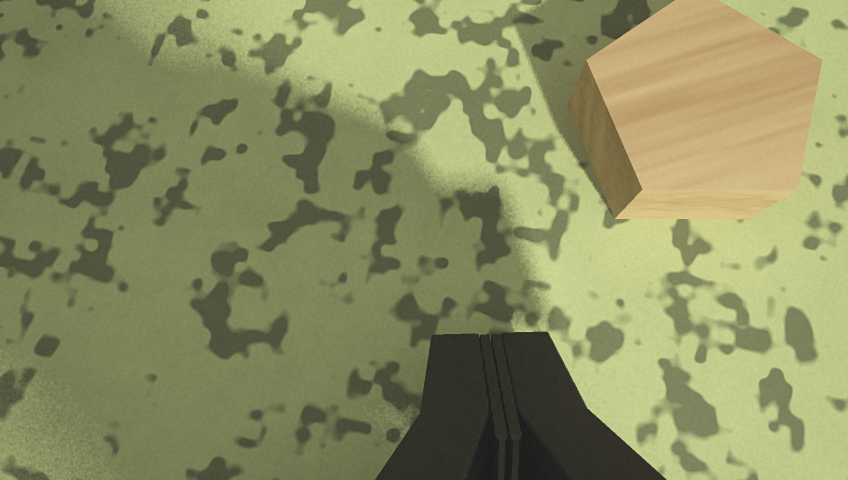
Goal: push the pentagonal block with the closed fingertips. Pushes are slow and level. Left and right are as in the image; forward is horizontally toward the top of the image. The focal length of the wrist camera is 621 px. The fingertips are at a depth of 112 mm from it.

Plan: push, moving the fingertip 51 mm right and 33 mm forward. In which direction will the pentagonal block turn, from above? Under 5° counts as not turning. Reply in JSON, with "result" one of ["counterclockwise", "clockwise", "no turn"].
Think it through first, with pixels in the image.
The push goes from (489, 376) to (748, 204).
In the image, it goes mostly right.
The center of mass is at (689, 115). Projected to the push's height, it's at (685, 120).
The push's line passes below the center of mass.
Pushing right, below the center of mass, turns it counterclockwise.
Answer: {"result": "counterclockwise"}

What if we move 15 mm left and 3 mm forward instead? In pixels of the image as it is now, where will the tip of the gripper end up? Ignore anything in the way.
(408, 361)

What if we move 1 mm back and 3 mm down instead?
(488, 381)
